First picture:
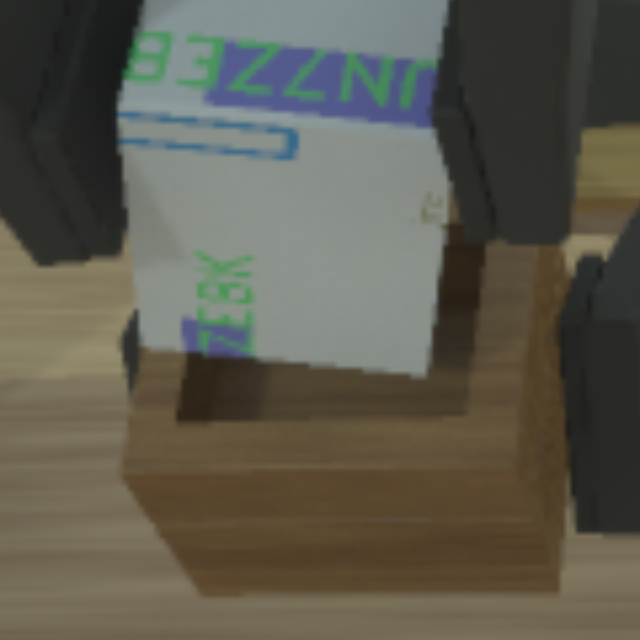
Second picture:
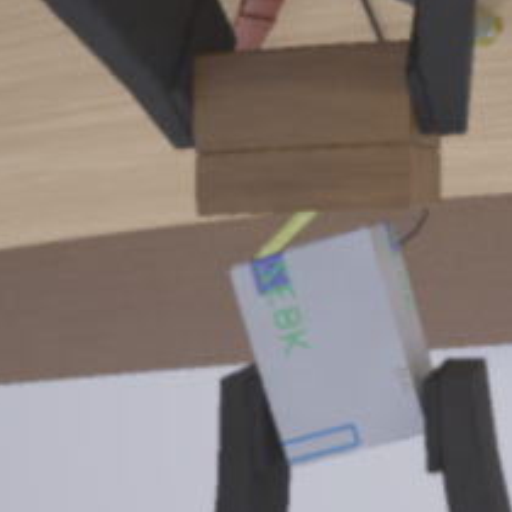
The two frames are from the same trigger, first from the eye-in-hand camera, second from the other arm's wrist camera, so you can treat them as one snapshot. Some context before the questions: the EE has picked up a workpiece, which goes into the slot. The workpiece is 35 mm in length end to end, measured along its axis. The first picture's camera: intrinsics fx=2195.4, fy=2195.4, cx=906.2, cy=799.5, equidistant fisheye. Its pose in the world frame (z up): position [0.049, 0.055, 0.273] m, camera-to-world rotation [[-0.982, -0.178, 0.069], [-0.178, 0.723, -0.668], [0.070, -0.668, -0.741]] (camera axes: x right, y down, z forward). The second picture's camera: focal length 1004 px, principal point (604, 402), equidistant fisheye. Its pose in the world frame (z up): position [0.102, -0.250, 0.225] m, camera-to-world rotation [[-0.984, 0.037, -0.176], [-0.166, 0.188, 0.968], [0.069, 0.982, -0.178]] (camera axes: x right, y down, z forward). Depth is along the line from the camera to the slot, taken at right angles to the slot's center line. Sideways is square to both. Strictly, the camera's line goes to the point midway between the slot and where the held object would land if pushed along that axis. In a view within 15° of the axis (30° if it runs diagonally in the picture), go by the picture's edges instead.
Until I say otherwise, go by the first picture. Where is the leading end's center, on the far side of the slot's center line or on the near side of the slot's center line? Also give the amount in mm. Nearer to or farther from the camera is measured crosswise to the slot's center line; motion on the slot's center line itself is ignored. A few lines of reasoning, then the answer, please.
The first picture: leading end at (298, 272), slot at (332, 320)
The second picture: leading end at (312, 242), slot at (325, 210)
Let g be the gap along the axis, d the offset away from the first picture's camera, and s the offset to the right in the first picture
s ≈ -1.1 mm
In the first picture it looks 5.0 mm out along the axis: 0.58 g + 0.81 d = 5.0
In the second picture it looks 5.3 mm out along the axis: 1.0 g + 0.01 d + 0.01 s = 5.3
Solving: g = 5.3 mm, d = 2.4 mm
Final answer: 2.4 mm to the far side
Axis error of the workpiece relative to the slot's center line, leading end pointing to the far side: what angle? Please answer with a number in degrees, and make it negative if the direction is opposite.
7
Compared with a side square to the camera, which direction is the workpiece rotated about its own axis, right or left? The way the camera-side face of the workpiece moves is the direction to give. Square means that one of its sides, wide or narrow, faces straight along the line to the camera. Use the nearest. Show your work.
Across its leading end, its midline runs from (166, 259) to (431, 287)
Square to the camera, that would run from (164, 274) to (432, 272)
So it's rolled about 7° left
Final answer: Left
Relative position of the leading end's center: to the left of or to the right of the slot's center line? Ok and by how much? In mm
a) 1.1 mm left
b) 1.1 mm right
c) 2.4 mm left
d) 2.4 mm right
a
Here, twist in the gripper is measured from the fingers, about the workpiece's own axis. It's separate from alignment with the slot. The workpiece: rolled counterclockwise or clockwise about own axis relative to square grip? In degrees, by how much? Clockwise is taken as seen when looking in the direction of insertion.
0°
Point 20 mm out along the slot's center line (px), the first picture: (276, 189)
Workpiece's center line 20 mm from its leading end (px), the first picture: (301, 138)
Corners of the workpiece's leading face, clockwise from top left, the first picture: (183, 178), (442, 205), (420, 373), (149, 345)
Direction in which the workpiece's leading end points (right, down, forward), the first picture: [-0.25, 0.32, 0.91]
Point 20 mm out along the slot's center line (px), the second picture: (329, 327)
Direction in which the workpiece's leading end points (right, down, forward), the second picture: [-0.25, -0.95, -0.21]
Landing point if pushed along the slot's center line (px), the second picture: (311, 210)
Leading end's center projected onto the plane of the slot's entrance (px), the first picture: (313, 305)
